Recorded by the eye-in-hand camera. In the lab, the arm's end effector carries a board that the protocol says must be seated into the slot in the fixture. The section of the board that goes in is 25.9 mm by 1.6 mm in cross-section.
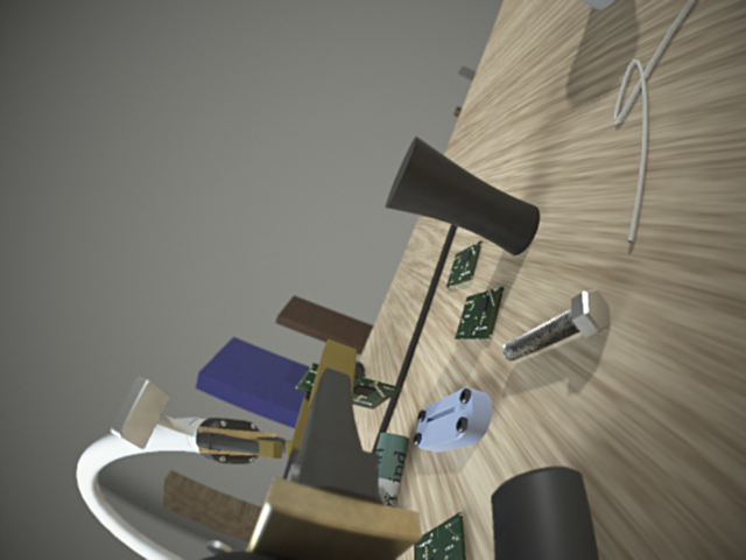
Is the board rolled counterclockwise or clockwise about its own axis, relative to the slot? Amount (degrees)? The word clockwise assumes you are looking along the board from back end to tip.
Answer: Counterclockwise, 9°
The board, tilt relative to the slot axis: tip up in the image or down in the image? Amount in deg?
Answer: Up, 3°
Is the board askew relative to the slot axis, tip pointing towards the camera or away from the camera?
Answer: Away
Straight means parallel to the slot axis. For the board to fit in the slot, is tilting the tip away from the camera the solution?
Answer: No
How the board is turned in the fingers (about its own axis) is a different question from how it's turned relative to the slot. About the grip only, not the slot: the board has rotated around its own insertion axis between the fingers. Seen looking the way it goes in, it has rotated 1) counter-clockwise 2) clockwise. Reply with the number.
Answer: 2
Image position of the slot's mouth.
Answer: (439, 414)
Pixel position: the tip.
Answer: (386, 399)
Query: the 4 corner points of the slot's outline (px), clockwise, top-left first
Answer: (427, 417), (454, 405), (454, 411), (426, 422)
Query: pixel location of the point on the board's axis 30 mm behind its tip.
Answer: (323, 382)
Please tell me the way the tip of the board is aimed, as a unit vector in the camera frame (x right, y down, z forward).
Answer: [0.90, 0.34, 0.28]
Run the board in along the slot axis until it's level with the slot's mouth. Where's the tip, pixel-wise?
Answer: (439, 414)
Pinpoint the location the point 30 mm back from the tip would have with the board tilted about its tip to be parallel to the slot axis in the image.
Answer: (323, 378)
